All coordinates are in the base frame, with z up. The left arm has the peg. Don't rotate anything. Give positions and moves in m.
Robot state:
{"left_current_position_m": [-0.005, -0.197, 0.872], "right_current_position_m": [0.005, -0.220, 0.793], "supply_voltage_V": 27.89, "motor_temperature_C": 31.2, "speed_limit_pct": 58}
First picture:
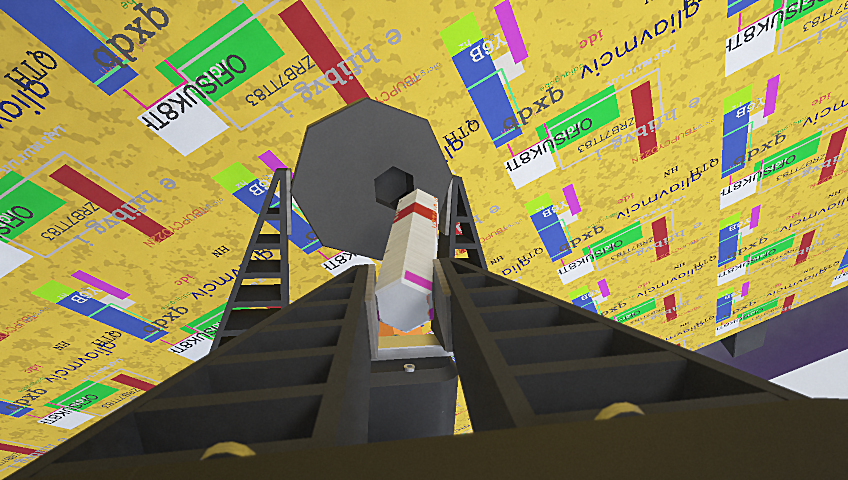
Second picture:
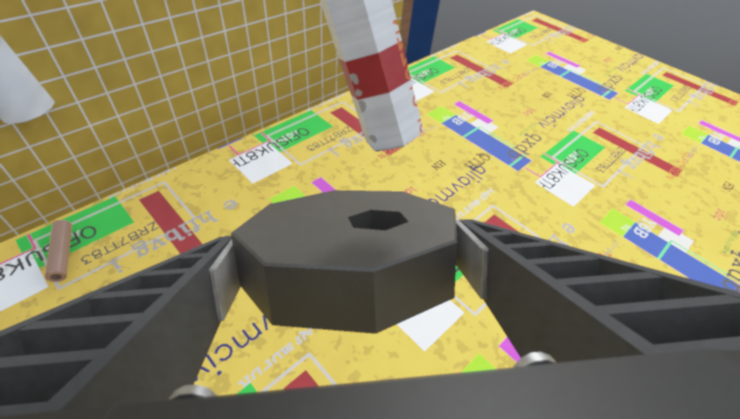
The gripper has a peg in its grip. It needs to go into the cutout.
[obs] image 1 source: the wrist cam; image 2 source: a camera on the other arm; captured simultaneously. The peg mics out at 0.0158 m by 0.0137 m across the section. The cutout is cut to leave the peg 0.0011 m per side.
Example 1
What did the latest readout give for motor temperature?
31.2 C
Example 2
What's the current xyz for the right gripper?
[0.005, -0.220, 0.793]
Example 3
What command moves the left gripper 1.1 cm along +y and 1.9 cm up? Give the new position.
[-0.005, -0.186, 0.891]
